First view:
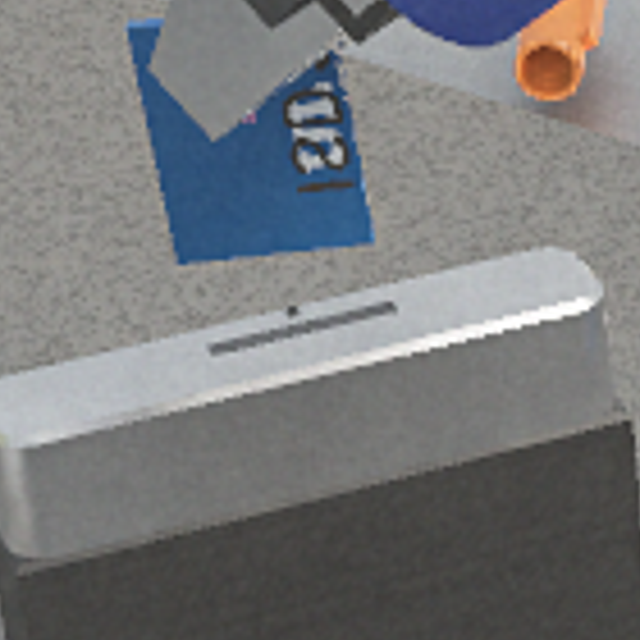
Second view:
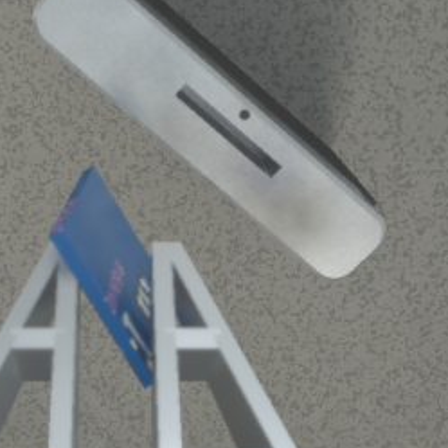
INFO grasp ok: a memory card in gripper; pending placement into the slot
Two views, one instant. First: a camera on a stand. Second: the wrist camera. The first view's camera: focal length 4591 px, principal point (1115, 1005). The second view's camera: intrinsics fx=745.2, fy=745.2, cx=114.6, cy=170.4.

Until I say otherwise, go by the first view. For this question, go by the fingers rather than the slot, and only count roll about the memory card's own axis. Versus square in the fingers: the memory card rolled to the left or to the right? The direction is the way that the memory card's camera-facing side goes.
Right
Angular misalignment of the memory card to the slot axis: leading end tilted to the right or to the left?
Right
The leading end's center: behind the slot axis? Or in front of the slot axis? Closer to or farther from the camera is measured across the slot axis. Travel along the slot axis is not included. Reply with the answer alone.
In front
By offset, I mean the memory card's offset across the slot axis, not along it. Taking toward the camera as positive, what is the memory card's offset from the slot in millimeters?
21.9 mm
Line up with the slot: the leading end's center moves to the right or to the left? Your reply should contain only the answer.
Right
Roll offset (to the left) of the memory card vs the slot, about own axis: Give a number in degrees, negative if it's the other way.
19
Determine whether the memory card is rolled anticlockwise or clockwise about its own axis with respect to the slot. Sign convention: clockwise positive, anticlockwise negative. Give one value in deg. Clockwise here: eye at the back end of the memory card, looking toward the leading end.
19
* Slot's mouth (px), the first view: (302, 328)
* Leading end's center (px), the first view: (276, 251)
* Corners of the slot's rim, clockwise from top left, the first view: (205, 345), (391, 300), (399, 311), (212, 356)
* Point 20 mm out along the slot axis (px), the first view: (282, 189)
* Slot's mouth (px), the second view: (228, 131)
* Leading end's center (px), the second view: (125, 228)
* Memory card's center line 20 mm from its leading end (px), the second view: (113, 274)
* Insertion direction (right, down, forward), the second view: [0.06, -0.28, 0.96]
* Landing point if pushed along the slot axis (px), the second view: (131, 186)
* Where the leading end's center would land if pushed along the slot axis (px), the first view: (300, 416)
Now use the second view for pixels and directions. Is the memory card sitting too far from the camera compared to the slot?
Yes
